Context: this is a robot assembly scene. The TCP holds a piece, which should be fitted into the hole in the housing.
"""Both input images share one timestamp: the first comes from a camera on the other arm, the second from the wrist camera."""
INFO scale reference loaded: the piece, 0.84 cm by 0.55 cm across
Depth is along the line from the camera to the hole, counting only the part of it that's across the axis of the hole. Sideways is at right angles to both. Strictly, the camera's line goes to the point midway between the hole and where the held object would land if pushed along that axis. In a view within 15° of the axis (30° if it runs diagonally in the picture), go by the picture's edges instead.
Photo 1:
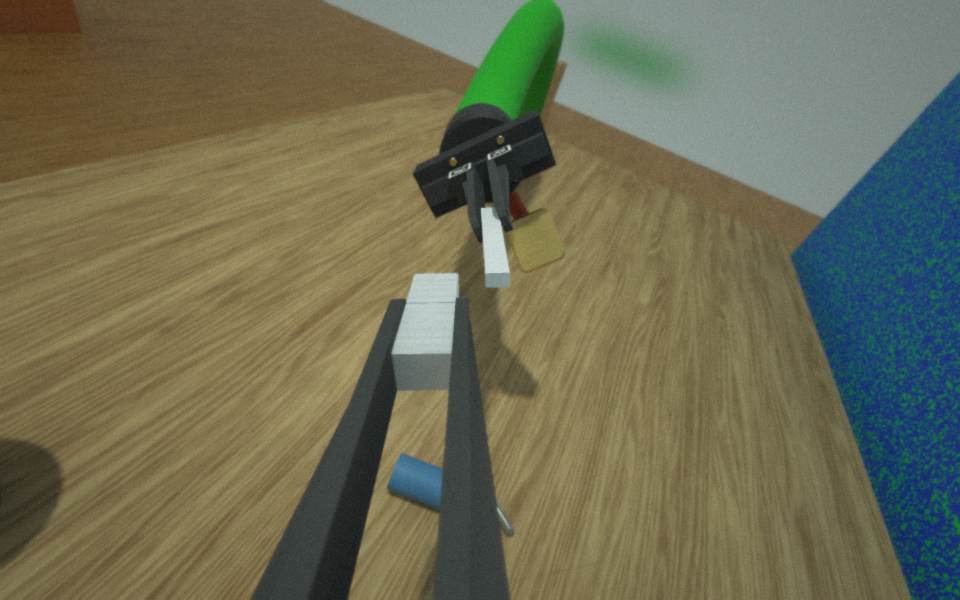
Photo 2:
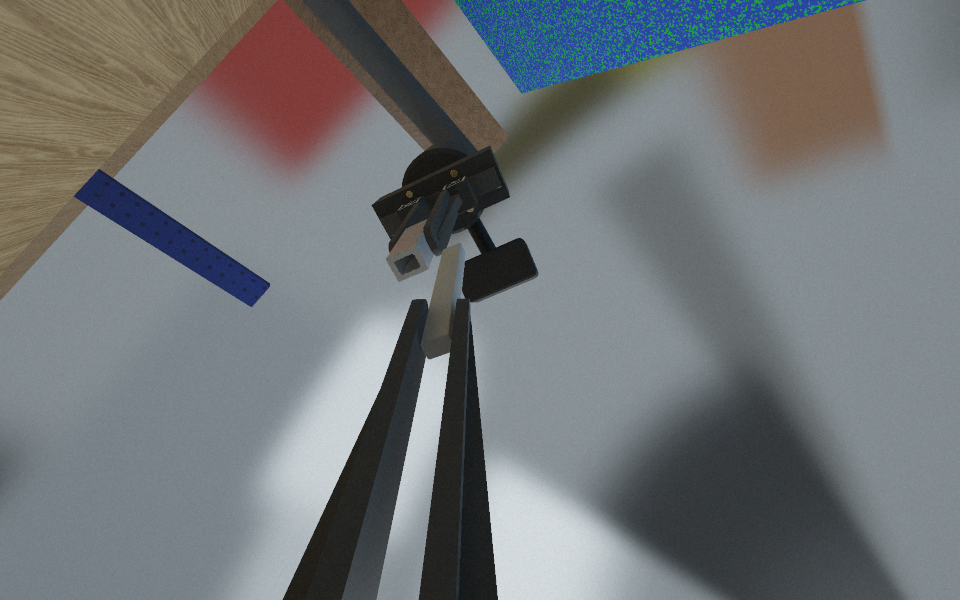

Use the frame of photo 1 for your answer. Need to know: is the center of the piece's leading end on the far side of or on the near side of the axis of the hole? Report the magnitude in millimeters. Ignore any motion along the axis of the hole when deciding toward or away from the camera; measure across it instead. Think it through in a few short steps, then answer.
Photo 1: tip at [497, 280], hole at [437, 289]
Photo 2: tip at [454, 251], hole at [407, 264]
Let g be the gap along the axis, d the offset away from photo 1's camera, and s the offset to the right in photo 1
s ≈ 20.6 mm
In photo 1 it looks 6.4 mm out along the axis: 0.45 g - 0.88 d + 0.14 s = 6.4
In photo 2 it looks 14.7 mm across the axis (right is positive): -0.83 d + 0.56 s = 14.7
Solving: g = 0.4 mm, d = -3.8 mm
So: 3.8 mm to the near side

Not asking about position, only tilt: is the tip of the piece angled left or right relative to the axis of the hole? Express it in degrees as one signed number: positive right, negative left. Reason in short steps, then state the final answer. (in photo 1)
Tip at [497, 280]
50 mm back along its center line: [491, 228]
If it were straight, that would be at [491, 232]
The difference has a component of 0.5 px left
At about 2.25 px/mm, that's 0.5 / 2.25 = 0.2 mm
Its rear end leans asin(0.2 / 50) = 0° that way
So: 0

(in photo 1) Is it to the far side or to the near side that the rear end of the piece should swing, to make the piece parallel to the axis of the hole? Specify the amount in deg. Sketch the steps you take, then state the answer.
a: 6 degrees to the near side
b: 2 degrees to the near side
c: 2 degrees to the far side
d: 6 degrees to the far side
Tip at [497, 280]
50 mm back along its center line: [491, 228]
If it were straight, that would be at [491, 232]
The difference has a component of 4.6 px to the near side
At about 2.17 px/mm, that's 4.6 / 2.17 = 2.1 mm
Its rear end leans asin(2.1 / 50) = 2° that way, so its tip points to the far side
So: c

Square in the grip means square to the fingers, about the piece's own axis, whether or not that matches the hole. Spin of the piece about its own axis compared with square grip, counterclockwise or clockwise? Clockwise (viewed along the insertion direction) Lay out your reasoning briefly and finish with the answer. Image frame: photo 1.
Across its tip, its midline runs from [485, 280] to [510, 279]
Square in the fingers, that would run from [486, 284] to [509, 275]
So it's rolled about 22° counterclockwise
So: Counterclockwise

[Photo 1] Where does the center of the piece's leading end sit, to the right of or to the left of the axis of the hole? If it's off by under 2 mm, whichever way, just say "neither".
Right

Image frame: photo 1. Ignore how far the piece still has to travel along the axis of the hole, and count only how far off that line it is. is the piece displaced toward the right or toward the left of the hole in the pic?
toward the right

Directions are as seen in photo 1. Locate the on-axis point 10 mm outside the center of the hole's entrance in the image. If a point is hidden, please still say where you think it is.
[439, 277]

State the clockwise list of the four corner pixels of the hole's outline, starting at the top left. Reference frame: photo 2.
[393, 262], [413, 253], [420, 267], [401, 275]

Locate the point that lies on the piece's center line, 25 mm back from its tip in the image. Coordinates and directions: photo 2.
[449, 276]

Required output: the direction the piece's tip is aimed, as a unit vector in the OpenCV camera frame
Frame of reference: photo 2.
[0.01, -0.46, 0.89]

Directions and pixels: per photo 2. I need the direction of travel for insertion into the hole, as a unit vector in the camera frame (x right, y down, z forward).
[0.02, -0.43, 0.90]

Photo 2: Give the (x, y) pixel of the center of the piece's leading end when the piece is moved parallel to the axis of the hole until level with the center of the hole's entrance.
[454, 251]

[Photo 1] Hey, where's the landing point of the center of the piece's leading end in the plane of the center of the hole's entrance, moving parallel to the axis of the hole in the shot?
[497, 280]

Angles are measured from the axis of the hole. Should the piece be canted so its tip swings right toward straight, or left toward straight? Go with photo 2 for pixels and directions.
Right

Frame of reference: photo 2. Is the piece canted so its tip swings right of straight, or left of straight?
Left

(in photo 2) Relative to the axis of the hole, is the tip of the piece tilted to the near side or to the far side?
Near side

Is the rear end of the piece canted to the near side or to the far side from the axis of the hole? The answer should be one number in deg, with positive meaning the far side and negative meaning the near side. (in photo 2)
+2
